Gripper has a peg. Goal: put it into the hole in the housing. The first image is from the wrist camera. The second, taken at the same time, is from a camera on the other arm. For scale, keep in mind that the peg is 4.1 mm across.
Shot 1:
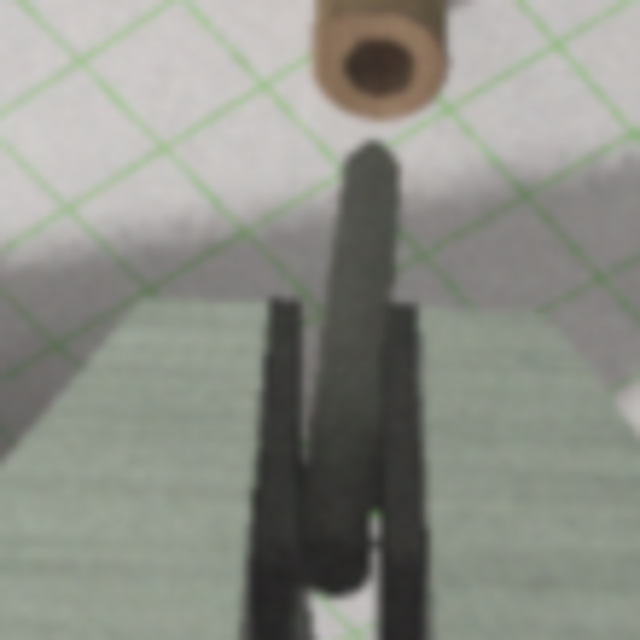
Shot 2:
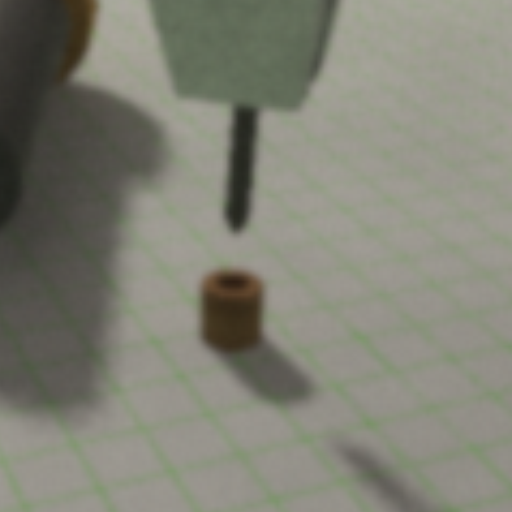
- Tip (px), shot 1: (374, 148)
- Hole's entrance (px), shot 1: (379, 67)
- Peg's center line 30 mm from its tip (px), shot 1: (336, 519)
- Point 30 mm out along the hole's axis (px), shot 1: (373, 397)
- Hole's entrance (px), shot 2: (232, 282)
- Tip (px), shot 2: (235, 232)
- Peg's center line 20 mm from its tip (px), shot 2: (246, 110)
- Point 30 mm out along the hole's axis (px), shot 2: (241, 105)
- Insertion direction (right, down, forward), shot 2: [-0.01, 0.91, 0.41]
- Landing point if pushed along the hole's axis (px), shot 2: (233, 282)
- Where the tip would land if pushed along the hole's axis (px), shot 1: (376, 67)
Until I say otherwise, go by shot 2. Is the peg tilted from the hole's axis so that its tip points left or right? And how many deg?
Left, 2°
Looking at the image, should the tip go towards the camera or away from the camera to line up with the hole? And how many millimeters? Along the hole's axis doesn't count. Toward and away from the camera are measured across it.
0 mm
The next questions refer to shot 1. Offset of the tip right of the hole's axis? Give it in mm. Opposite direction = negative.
0
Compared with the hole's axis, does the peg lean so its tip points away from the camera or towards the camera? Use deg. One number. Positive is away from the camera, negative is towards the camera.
1
